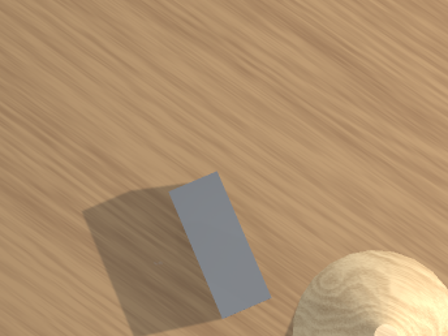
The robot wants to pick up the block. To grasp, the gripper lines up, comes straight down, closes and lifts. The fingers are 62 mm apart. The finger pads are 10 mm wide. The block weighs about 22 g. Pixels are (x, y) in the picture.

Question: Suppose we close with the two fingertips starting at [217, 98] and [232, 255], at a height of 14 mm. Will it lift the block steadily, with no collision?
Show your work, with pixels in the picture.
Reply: Way in: a finger hits the block at [221, 254].
Answer: No.
